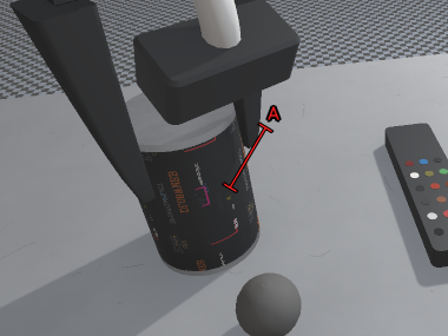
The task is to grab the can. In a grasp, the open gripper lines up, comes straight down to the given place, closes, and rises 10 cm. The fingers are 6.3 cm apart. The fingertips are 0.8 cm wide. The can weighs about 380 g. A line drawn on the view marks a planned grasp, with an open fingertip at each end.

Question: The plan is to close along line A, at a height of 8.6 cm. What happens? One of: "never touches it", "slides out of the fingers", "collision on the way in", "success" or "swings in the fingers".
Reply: never touches it
